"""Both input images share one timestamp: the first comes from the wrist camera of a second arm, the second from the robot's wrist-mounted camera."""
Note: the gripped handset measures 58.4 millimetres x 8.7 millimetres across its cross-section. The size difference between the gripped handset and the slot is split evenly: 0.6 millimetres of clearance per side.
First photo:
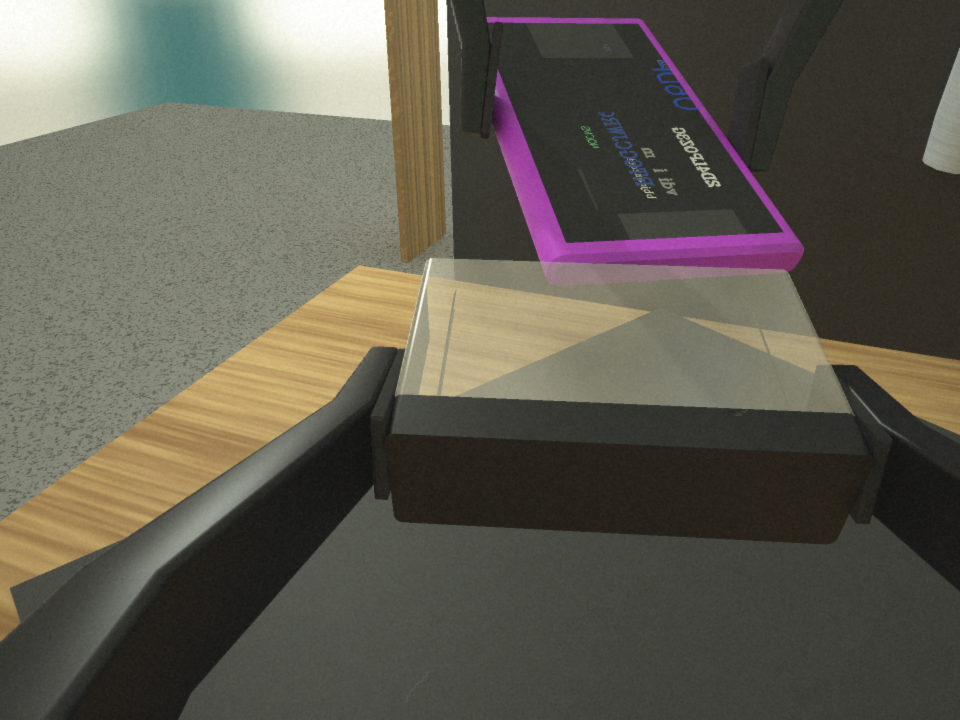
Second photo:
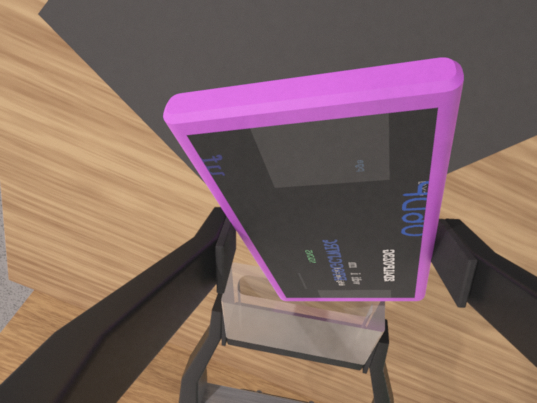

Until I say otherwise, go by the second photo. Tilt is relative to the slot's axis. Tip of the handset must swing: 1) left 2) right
1
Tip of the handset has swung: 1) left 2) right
2
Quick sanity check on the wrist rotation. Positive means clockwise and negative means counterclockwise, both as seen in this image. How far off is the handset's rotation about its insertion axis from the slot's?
-5°
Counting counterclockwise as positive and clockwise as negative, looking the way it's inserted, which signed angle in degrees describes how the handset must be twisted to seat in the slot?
-5°
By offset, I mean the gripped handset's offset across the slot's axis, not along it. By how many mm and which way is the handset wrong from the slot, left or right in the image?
18 mm right
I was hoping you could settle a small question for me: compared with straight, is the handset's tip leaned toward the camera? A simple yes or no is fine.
No
